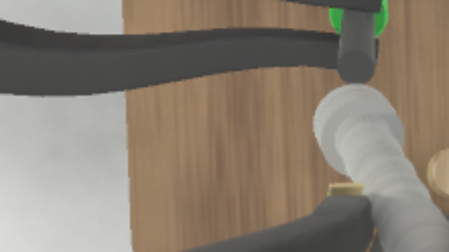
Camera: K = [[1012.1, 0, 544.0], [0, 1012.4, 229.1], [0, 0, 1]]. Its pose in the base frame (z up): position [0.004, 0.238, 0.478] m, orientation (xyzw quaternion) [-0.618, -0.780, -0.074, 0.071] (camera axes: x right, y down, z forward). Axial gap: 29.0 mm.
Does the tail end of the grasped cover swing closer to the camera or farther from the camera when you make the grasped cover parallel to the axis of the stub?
farther

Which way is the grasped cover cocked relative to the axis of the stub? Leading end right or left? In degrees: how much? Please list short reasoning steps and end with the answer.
Leading end at (354, 122)
50 mm back along its center line: (414, 233)
If it were straight, that would be at (348, 242)
The difference has a component of 65.7 px right
At about 6.43 px/mm, that's 65.7 / 6.43 = 10.2 mm
Its tail end leans asin(10.2 / 50) = 12° that way, so its leading end points left
=> 12 degrees left

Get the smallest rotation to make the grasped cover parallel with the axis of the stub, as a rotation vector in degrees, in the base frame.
[10, 4, -5]

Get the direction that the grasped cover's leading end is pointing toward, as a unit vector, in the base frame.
[-0.37, -0.26, -0.89]

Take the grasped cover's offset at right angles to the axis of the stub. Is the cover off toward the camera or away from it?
away

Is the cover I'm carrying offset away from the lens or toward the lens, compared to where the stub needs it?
It's offset away from the lens.

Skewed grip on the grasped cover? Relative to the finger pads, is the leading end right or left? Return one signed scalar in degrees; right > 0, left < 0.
-17

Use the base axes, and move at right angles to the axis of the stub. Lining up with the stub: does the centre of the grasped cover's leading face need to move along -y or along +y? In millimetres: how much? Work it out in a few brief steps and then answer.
Move right ≈ -0.1 mm, along [-0.18, 0.98, 0.01]
Move farther from the camera ≈ -1.4 mm, along [0.88, 0.17, -0.44]
y: -0.1 × 0.98 + -1.4 × 0.17 = -0.3 mm
=> 0.3 mm -y
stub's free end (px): (356, 68)
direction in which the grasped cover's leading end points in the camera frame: [-0.35, -0.44, 0.83]
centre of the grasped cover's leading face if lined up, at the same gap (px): (353, 115)
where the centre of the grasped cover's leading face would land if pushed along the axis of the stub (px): (356, 73)
